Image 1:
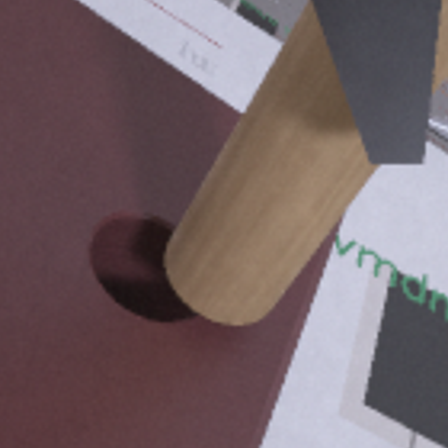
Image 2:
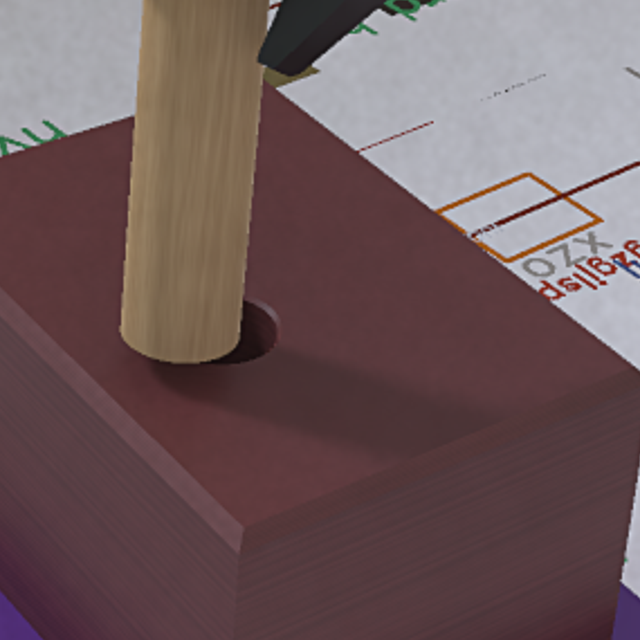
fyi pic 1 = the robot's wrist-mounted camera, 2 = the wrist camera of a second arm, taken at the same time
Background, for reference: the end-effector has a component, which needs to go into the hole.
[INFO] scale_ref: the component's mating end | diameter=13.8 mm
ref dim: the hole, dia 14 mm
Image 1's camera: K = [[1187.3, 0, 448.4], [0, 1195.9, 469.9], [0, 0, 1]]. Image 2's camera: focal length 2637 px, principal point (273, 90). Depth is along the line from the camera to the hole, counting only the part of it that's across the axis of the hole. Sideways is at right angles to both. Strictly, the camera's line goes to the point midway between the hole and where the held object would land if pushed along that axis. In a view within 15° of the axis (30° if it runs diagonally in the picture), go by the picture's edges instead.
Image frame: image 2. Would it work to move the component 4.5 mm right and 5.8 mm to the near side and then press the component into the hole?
Not yet. That move goes the wrong way. Tilt the component's back end 6 degrees to the near side, pivoting on its tip. Shift the component 4.5 mm right and 5.8 mm to the far side. Then slide it straight in.

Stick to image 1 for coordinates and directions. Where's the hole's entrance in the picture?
(151, 266)

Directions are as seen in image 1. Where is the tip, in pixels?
(222, 272)

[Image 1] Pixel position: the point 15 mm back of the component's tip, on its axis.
(273, 196)

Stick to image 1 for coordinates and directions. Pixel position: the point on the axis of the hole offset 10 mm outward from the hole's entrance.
(188, 216)

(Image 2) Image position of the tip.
(179, 331)

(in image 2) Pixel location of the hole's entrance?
(219, 326)

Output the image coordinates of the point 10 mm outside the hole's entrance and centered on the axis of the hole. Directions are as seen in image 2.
(222, 256)

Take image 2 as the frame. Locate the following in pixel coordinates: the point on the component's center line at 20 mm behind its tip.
(192, 178)

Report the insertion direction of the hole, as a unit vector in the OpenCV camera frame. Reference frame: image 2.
[-0.06, 0.86, 0.51]

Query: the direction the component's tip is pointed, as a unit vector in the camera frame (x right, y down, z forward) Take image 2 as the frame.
[-0.08, 0.90, 0.42]

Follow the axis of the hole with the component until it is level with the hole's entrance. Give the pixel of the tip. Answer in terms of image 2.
(178, 353)

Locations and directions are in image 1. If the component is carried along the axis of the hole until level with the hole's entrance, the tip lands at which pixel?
(210, 287)
